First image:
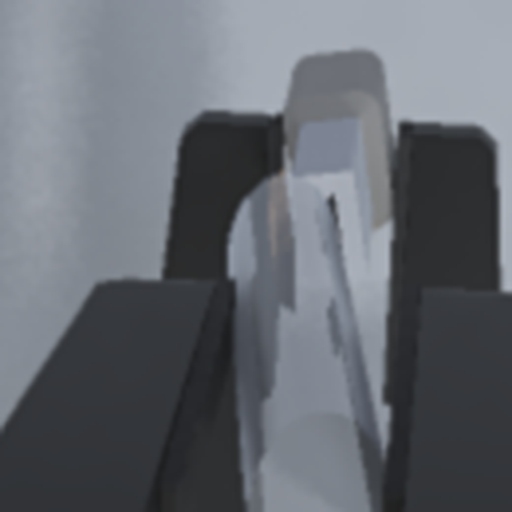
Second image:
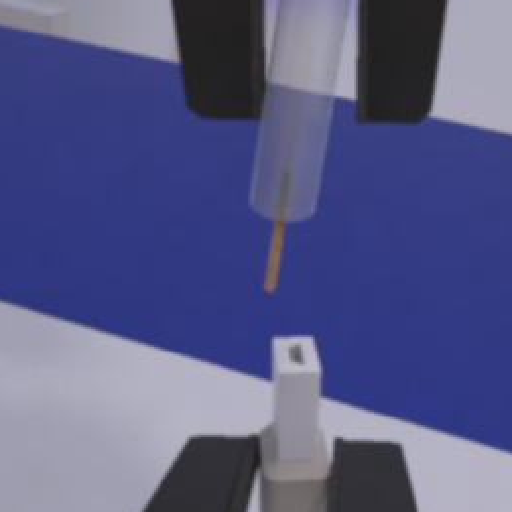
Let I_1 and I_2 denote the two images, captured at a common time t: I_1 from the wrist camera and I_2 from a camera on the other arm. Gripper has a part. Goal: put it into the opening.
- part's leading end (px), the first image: [276, 201]
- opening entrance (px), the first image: [329, 230]
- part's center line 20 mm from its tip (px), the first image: [294, 333]
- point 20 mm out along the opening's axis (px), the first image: [311, 362]
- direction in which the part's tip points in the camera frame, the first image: [-0.16, -0.27, 0.95]
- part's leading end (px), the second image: [269, 285]
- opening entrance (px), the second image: [296, 354]
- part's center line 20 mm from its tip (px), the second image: [297, 109]
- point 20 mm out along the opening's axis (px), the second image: [299, 178]
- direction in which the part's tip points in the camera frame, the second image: [-0.18, 0.92, 0.36]
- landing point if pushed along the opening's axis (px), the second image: [269, 334]
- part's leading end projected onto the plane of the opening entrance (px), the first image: [283, 167]

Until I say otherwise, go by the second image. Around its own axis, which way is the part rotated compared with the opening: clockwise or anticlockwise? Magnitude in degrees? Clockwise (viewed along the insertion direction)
9 deg clockwise

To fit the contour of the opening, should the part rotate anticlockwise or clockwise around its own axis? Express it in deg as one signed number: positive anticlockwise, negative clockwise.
9

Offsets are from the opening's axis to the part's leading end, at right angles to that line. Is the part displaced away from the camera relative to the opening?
Yes

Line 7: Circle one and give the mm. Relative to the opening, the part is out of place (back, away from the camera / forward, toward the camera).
Back, away from the camera, 4.9 mm

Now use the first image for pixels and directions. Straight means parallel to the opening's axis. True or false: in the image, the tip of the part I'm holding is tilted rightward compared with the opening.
False

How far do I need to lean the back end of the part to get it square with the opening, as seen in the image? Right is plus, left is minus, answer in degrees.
-7°
